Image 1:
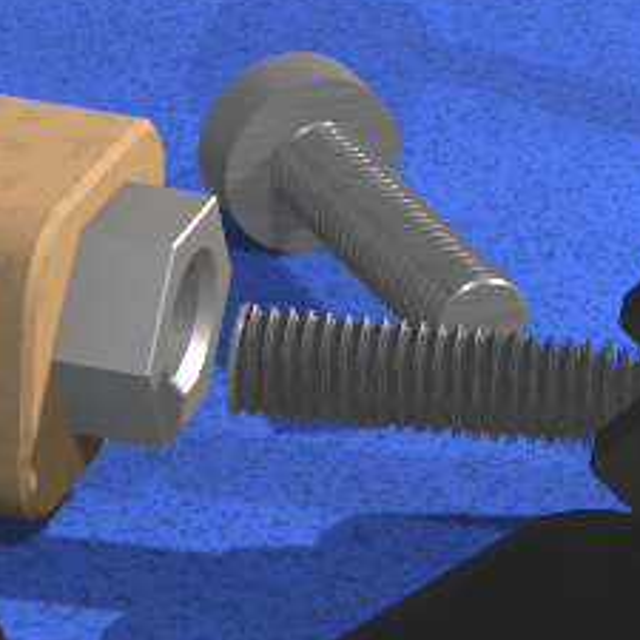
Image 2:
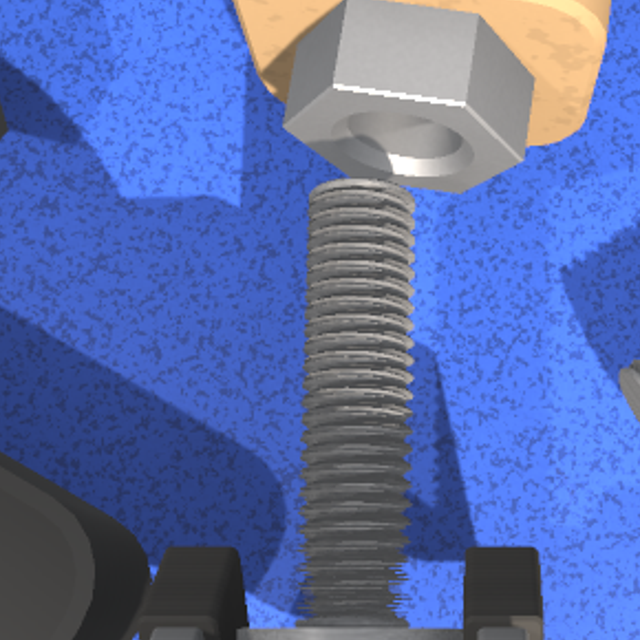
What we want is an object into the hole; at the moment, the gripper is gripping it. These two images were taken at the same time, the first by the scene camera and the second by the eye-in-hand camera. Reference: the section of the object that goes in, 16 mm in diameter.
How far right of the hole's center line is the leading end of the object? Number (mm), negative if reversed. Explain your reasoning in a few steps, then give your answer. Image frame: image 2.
Tip at (362,197), hole at (402,145)
Gap along the axis ≈ 8.0 mm
Pushed straight in, it lands at (370,146)
Its miss has a component of 31.8 px left
Scale that way ≈ 6.89 px/mm
Offset = 31.8 / 6.89 = 4.6 mm
So: -4.6
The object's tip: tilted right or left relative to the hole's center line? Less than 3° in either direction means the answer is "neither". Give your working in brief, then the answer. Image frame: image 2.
Tip at (362,197)
50 mm back along its center line: (354,541)
If it were straight, that would be at (306,538)
The difference has a component of 48.2 px right
At about 7.35 px/mm, that's 48.2 / 7.35 = 6.6 mm
Its tail end leans asin(6.6 / 50) = 8° that way, so its tip points left
So: left
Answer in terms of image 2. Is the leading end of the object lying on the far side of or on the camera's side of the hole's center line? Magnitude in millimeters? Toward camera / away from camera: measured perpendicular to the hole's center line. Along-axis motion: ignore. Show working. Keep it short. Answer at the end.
Image 2: tip at (362,197), hole at (402,145)
Image 1: tip at (235,358), hole at (192,322)
Let g be the gap along the axis, d the offset away from image 2's camera, and s the offset to the right in image 2
s ≈ -4.6 mm
In image 2 it looks 8.2 mm out along the axis: 0.91 g + 0.41 d + 0.01 s = 8.2
In image 1 it looks 3.8 mm across the axis (down is positive): 0.94 d - 0.35 s = 3.8
Solving: g = 8.0 mm, d = 2.3 mm
So: far side, 2.3 mm
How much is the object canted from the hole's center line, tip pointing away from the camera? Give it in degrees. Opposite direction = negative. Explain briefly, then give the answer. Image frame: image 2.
If it were straight, the object would be seen about 69° from end-on
It's seen about 68° from end-on
Its tail end leans 69 - 68 = 1° towards the camera, so its tip points away from the camera
So: 1
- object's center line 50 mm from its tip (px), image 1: (599,396)
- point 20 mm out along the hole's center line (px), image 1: (331,346)
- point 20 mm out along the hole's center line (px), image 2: (382,276)
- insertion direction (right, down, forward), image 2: [0.13, -0.97, 0.19]
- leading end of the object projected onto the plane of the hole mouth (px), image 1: (179,348)
